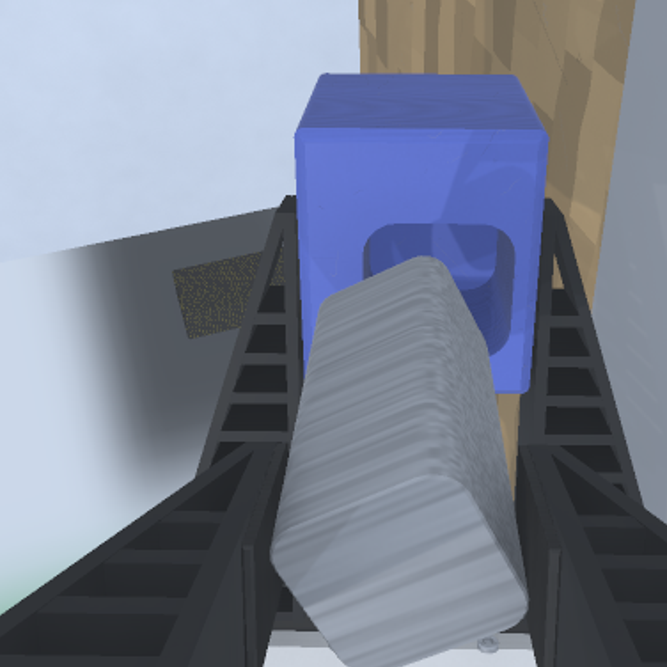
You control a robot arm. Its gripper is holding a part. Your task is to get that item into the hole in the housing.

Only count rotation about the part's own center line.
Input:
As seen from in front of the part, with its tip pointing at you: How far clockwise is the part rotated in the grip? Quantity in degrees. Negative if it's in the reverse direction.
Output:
27
